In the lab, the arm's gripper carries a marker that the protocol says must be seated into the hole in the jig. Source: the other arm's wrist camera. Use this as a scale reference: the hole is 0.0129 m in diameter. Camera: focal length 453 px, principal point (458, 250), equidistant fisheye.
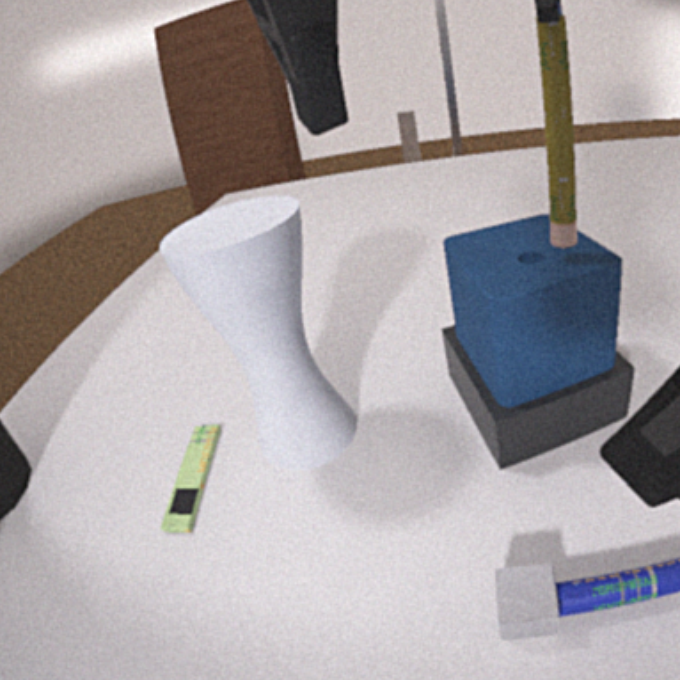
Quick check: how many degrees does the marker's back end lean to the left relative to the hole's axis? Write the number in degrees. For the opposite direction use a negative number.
0
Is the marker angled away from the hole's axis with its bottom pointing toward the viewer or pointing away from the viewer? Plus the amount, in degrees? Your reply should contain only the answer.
0°
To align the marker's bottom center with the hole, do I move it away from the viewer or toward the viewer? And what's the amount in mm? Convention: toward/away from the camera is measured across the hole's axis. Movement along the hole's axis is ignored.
Away, 2.5 mm
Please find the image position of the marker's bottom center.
(563, 243)
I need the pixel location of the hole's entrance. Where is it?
(530, 257)
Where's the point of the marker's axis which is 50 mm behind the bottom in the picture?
(559, 135)
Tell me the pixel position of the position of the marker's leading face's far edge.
(563, 239)
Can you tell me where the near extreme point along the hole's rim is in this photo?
(530, 263)
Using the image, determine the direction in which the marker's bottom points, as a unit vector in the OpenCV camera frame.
[0.12, 0.90, 0.42]
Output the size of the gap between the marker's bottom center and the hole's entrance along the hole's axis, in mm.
7.8 mm
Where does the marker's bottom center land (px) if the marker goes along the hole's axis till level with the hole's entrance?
(564, 258)
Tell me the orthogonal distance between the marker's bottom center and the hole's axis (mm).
15.9 mm
